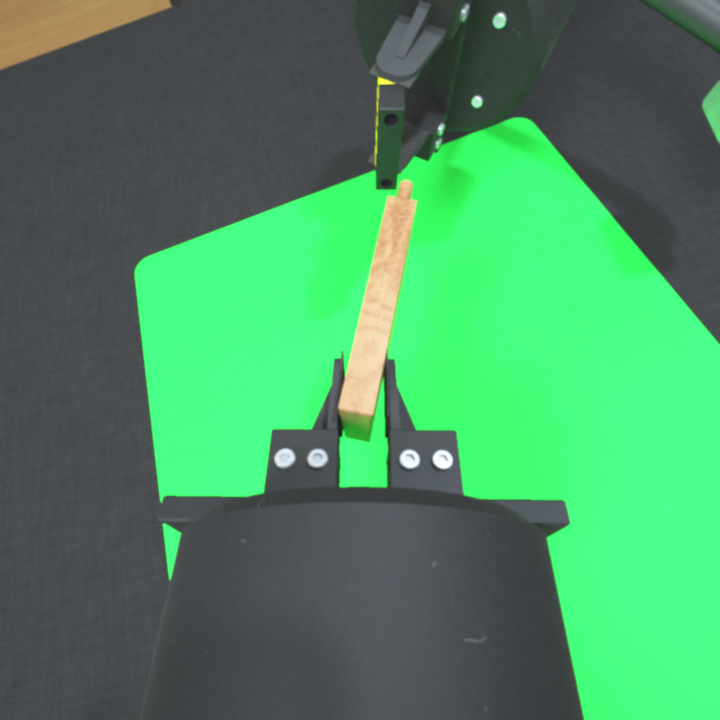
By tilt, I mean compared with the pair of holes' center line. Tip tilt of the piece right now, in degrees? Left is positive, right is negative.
-11°
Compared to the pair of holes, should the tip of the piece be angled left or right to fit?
Left.
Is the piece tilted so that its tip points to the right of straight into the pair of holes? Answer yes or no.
yes
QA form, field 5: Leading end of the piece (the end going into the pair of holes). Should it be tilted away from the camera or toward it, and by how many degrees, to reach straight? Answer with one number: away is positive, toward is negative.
-2°
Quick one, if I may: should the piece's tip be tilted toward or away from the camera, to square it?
Toward
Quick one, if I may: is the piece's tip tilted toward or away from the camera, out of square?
Away
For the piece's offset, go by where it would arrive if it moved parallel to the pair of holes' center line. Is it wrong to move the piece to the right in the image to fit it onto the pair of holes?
Yes
